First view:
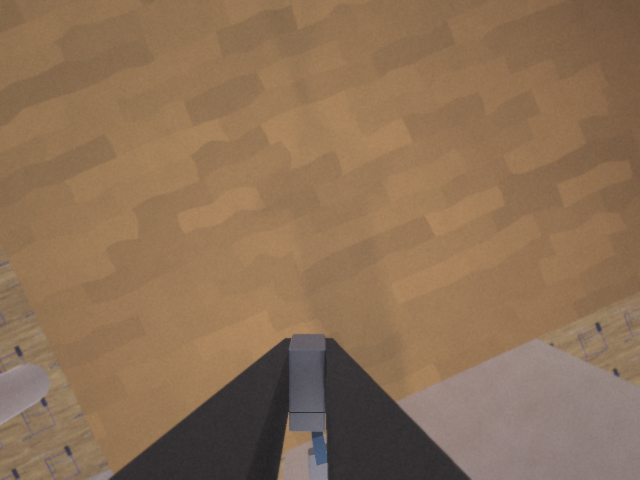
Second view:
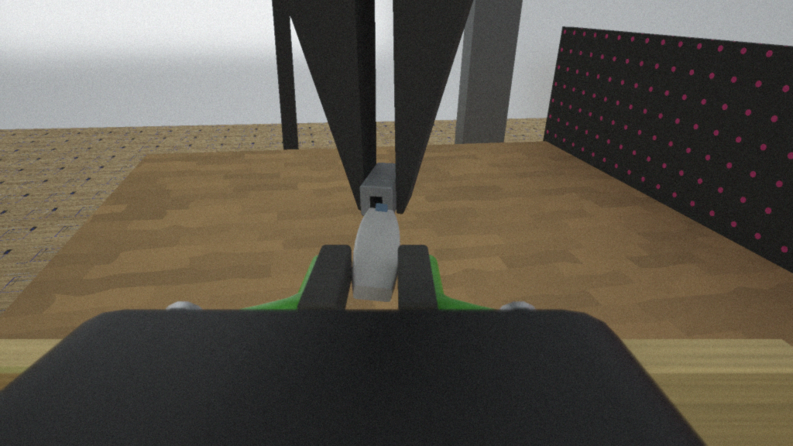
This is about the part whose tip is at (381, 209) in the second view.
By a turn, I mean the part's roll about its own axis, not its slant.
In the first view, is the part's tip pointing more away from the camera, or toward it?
toward
